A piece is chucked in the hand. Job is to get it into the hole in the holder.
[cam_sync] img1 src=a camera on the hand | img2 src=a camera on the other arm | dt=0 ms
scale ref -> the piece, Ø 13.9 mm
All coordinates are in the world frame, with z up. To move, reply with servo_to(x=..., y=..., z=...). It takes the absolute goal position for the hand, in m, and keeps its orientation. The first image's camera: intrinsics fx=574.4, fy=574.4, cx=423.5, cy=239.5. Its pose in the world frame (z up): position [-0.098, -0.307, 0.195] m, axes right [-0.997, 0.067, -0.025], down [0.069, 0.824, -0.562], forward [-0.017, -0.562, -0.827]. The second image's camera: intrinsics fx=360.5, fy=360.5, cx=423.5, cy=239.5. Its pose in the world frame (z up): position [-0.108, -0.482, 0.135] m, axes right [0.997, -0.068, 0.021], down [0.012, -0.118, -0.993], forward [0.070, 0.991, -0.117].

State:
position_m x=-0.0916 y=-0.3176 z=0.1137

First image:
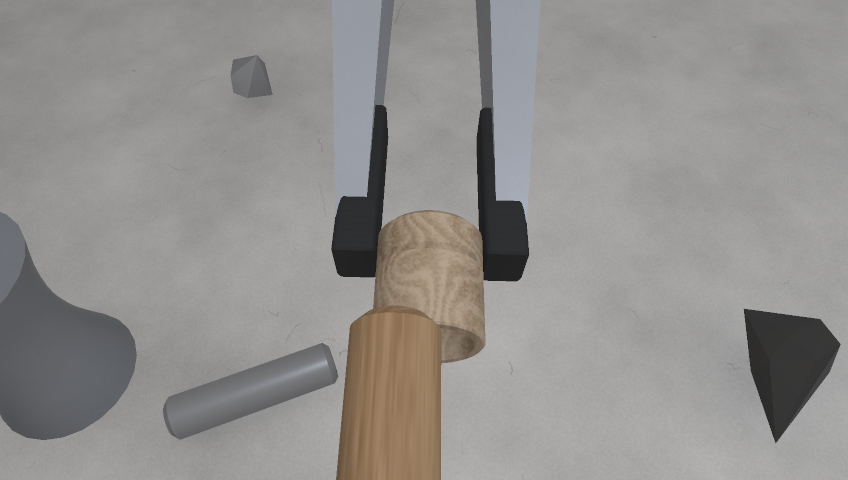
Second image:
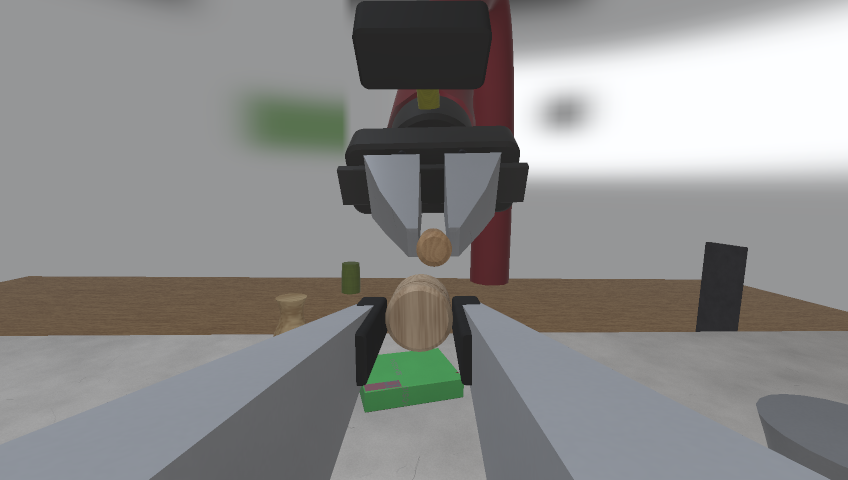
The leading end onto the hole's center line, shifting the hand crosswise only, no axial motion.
servo_to(x=-0.0961, y=-0.3183, z=0.0941)
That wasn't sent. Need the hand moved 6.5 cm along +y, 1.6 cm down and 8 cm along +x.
servo_to(x=-0.0116, y=-0.2526, z=0.0977)
